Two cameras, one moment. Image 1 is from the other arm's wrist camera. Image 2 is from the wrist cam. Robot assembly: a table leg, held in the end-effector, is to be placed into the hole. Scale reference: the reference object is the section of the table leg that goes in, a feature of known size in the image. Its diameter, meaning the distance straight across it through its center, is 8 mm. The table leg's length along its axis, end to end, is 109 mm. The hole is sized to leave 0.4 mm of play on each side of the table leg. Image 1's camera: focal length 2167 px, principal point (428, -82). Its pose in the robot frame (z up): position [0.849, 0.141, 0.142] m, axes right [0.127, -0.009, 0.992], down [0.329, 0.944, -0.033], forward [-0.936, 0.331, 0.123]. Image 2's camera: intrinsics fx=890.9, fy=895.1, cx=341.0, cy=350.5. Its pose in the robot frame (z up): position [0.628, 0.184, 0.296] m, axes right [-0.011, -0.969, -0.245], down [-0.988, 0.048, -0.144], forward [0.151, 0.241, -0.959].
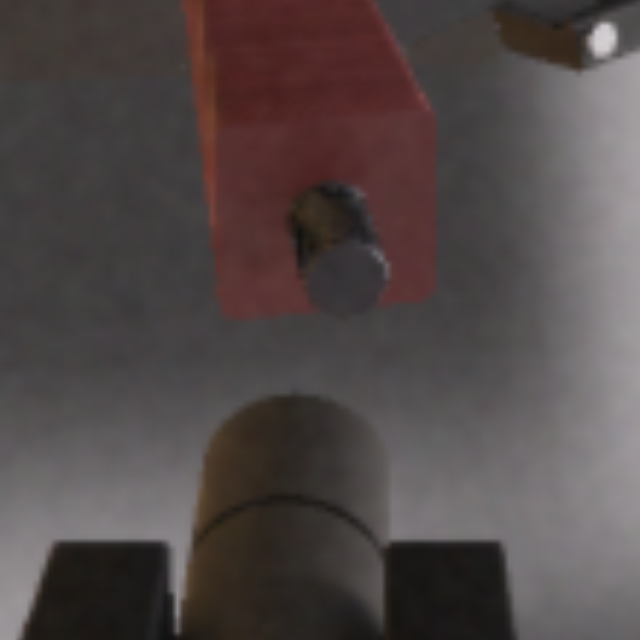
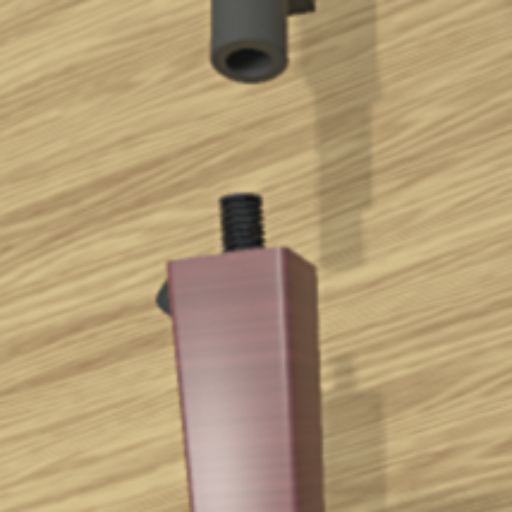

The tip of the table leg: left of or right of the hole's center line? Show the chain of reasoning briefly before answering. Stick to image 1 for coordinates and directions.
Leading end at (346, 280), hole at (297, 470)
Gap along the axis ≈ 28.5 mm
Pushed straight in, it lands at (333, 475)
Its miss has a component of 36.3 px right
Scale that way ≈ 12.95 px/mm
Offset = 36.3 / 12.95 = 2.8 mm
Answer: Right
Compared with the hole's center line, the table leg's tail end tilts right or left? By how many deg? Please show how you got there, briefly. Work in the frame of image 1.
Leading end at (346, 280)
50 mm back along its center line: (277, 43)
If it were straight, that would be at (362, 41)
The difference has a component of 84.7 px left
At about 9.05 px/mm, that's 84.7 / 9.05 = 9.4 mm
Its tail end leans asin(9.4 / 50) = 11° that way, so its leading end points right
Answer: Left, 11°
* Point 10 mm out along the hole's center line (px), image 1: (304, 395)
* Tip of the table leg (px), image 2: (240, 198)
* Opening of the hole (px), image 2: (249, 62)
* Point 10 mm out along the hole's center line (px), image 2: (249, 110)
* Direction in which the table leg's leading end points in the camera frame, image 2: [-0.07, -0.99, 0.10]
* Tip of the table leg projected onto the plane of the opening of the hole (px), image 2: (241, 54)
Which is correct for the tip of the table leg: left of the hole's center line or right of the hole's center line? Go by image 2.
Left
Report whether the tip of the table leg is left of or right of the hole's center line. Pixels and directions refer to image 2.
Left
